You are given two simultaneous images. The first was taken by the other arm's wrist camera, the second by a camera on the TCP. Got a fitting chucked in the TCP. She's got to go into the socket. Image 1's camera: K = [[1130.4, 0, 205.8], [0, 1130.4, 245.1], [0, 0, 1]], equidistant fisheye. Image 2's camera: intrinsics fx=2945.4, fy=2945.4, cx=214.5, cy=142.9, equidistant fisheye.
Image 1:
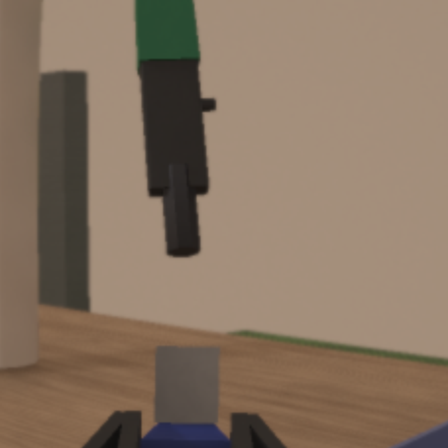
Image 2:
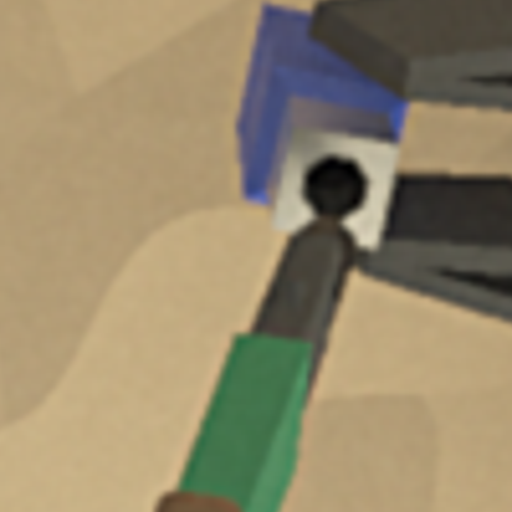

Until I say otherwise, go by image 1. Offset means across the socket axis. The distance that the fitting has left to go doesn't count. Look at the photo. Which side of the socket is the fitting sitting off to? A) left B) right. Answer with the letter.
A
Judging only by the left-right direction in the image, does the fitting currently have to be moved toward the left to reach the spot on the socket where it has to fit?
No
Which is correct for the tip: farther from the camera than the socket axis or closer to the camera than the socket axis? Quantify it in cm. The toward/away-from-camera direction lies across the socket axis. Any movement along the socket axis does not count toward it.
0.12 cm farther
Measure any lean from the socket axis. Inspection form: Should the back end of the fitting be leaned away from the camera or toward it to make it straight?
The back end should be leaned 10° toward the camera.
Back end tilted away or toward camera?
away
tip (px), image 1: (183, 252)
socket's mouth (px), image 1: (188, 348)
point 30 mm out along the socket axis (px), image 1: (193, 114)
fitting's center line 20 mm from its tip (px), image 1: (172, 110)
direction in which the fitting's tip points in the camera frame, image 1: [0.08, 0.95, -0.30]
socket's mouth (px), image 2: (335, 187)
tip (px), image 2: (326, 244)
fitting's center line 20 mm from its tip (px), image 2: (282, 358)
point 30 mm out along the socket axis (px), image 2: (362, 319)
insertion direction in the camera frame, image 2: [-0.02, -0.26, 0.97]
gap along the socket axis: 1.22 cm
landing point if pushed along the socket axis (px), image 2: (317, 195)
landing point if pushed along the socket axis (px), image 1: (181, 348)
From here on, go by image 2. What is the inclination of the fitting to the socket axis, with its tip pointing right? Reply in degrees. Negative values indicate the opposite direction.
11
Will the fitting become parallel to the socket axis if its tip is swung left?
yes
